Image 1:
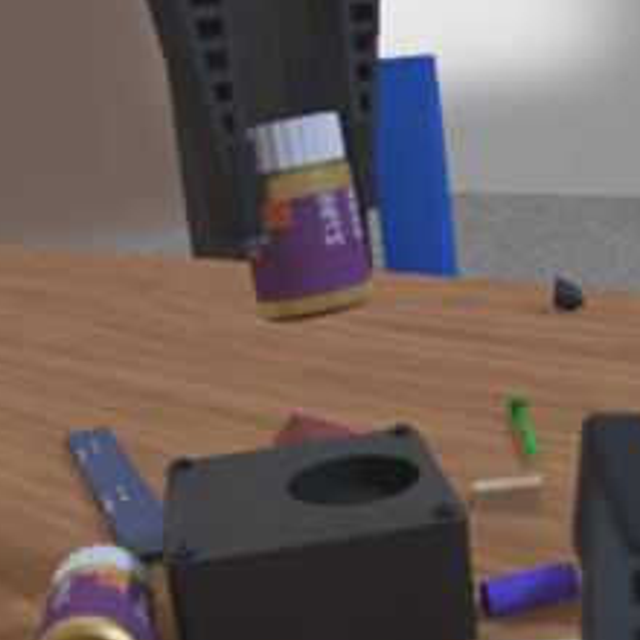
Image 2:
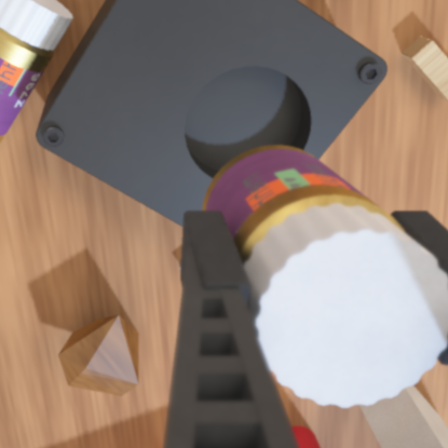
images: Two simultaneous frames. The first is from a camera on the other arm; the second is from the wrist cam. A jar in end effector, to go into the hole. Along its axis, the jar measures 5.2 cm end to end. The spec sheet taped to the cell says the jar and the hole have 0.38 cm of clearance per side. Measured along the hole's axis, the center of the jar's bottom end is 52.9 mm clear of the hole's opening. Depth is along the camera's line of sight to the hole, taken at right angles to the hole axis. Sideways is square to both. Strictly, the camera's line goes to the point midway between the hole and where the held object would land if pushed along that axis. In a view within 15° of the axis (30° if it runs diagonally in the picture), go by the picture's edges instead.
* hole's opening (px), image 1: [353, 479]
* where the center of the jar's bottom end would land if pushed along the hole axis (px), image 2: [227, 134]
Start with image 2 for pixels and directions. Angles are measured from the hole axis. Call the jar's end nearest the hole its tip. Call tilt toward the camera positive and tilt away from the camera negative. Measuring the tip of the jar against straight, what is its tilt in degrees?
-5.8°
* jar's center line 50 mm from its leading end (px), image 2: [349, 315]
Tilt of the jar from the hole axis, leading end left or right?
left
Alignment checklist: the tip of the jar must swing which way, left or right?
right
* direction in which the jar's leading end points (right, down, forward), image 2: [0.00, -0.26, 0.97]
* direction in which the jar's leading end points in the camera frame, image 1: [0.19, 0.97, 0.16]
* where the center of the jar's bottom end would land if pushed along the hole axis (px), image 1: [341, 487]
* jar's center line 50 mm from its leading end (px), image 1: [282, 131]
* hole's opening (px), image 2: [247, 128]
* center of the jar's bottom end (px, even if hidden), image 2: [268, 209]
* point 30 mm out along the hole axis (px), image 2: [272, 164]
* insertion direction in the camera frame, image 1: [0.11, 0.96, 0.25]
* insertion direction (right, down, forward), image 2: [0.00, -0.37, 0.93]
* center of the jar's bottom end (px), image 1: [318, 310]
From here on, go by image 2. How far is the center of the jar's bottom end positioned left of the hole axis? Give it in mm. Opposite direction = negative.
6
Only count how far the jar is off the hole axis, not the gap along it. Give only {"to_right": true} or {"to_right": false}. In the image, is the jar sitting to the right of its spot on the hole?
{"to_right": false}
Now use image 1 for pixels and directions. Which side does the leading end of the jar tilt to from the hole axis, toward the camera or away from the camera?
toward
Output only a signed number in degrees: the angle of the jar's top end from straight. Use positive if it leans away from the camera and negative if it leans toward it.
5.3
